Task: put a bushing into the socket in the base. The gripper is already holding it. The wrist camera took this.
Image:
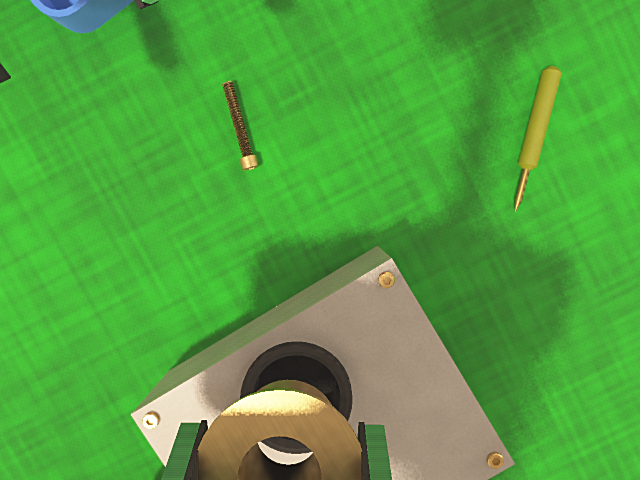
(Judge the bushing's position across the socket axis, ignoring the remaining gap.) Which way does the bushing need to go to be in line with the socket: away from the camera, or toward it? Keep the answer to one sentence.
It needs to go away from the camera.
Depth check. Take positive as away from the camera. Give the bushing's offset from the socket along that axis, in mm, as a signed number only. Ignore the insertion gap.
-1.2
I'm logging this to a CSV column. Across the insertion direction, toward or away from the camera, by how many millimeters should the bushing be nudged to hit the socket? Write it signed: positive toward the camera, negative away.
-1.2
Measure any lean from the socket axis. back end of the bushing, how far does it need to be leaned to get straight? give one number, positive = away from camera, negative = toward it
+8°
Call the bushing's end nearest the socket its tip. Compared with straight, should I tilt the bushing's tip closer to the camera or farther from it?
Closer to the camera.
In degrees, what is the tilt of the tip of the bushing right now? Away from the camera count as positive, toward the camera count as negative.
+8°
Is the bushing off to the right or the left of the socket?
It's off to the left.
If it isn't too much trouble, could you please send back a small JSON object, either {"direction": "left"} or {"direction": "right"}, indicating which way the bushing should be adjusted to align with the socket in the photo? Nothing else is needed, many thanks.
{"direction": "right"}
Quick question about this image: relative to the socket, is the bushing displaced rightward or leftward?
It's displaced leftward.
